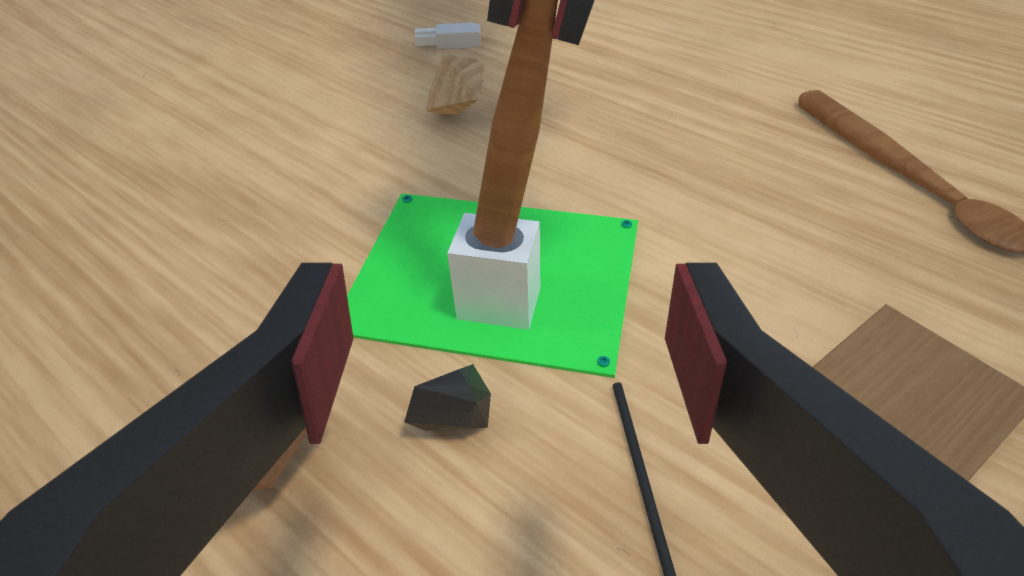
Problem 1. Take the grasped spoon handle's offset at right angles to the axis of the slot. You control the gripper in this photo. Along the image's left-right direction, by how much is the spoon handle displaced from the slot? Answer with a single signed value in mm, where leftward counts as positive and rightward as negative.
+1 mm

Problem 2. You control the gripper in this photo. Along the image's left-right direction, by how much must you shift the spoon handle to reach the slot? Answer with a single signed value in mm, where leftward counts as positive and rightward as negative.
-1 mm

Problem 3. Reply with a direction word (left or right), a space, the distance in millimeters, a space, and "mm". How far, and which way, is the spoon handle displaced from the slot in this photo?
left 1 mm

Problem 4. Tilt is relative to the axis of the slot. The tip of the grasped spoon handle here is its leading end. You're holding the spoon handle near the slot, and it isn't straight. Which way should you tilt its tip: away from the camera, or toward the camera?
toward

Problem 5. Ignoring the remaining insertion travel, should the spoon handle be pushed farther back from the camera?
Yes.

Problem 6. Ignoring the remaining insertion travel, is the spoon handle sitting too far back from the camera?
No.

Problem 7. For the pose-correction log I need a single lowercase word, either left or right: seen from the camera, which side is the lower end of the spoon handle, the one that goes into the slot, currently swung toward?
left
